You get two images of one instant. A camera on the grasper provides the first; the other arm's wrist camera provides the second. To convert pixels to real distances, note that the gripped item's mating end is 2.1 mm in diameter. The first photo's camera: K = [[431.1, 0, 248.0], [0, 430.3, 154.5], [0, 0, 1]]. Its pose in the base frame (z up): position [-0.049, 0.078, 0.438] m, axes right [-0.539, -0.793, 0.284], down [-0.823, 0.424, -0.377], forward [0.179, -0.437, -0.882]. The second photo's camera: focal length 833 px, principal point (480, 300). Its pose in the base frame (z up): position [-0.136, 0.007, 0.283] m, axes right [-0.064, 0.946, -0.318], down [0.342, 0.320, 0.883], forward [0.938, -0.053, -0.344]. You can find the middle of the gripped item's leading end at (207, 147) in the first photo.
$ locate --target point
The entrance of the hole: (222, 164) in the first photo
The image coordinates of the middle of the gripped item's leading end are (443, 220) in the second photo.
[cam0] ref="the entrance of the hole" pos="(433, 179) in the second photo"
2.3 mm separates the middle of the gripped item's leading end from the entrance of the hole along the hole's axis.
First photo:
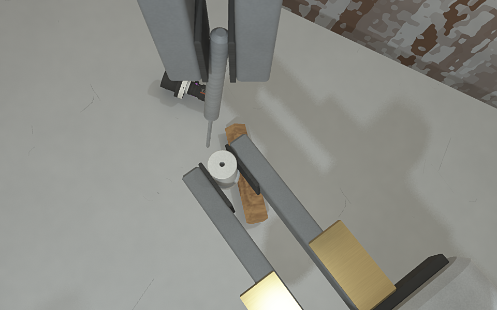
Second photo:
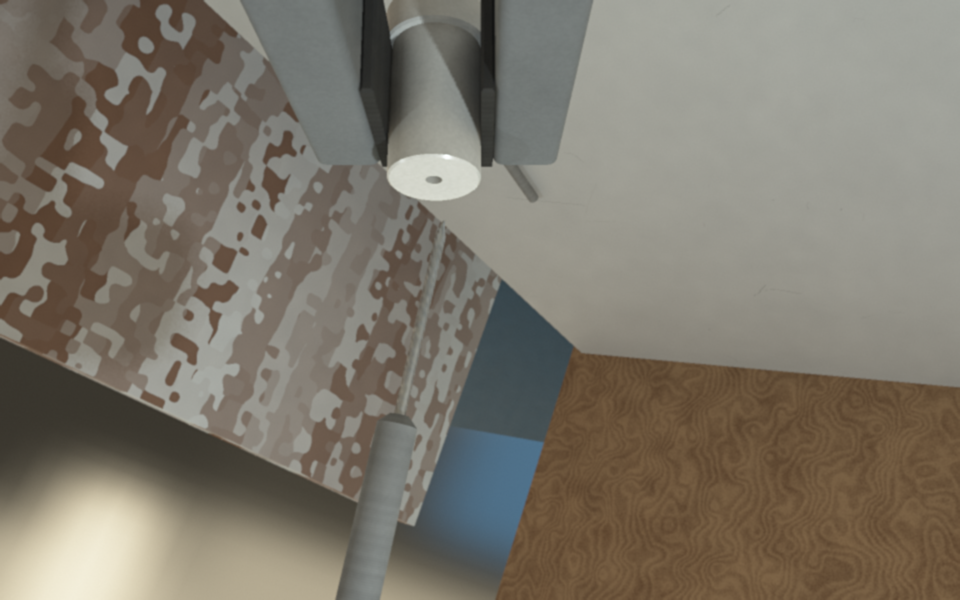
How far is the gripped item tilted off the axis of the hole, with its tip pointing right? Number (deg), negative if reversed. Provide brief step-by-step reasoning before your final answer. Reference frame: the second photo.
Tip at (443, 220)
50 mm back along its center line: (385, 478)
If it were straight, that would be at (439, 481)
The difference has a component of 54.9 px left
At about 5.7 px/mm, that's 54.9 / 5.7 = 9.6 mm
Its tail end leans asin(9.6 / 50) = 11° that way, so its tip points right
Answer: +11
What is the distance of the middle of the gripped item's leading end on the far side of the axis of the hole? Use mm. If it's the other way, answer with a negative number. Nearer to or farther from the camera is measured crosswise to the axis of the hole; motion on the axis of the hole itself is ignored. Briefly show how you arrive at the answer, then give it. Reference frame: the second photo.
Tip at (443, 220), hole at (433, 179)
Gap along the axis ≈ 2.3 mm
Pushed straight in, it lands at (444, 210)
Its miss has a component of 29.9 px away from the camera
Scale that way ≈ 2.47 px/mm
Offset = 29.9 / 2.47 = 12.1 mm
Answer: +12.1
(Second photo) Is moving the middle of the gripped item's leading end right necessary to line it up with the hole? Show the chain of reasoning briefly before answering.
Tip at (443, 220), hole at (433, 179)
Gap along the axis ≈ 2.3 mm
Pushed straight in, it lands at (444, 210)
Its miss has a component of 10.7 px right
Scale that way ≈ 5.31 px/mm
Offset = 10.7 / 5.31 = 2.0 mm
Answer: no
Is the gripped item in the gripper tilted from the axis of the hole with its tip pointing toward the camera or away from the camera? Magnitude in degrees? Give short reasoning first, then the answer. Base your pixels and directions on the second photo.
If it were straight, the gripped item would be seen about 64° from end-on
It's seen about 70° from end-on
Its tail end leans 70 - 64 = 6° away from the camera, so its tip points toward the camera
Answer: 6 degrees toward
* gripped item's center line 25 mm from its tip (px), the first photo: (209, 128)
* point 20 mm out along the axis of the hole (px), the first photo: (220, 156)
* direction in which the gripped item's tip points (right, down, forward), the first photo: [-0.13, 0.39, 0.91]
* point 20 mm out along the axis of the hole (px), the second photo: (431, 282)
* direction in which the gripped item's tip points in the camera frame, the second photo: [0.20, -0.94, 0.27]
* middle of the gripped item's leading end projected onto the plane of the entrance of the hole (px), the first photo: (207, 148)
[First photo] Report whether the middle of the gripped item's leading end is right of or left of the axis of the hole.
left
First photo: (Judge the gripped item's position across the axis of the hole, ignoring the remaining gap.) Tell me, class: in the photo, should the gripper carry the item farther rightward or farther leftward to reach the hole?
It should carry it farther rightward.
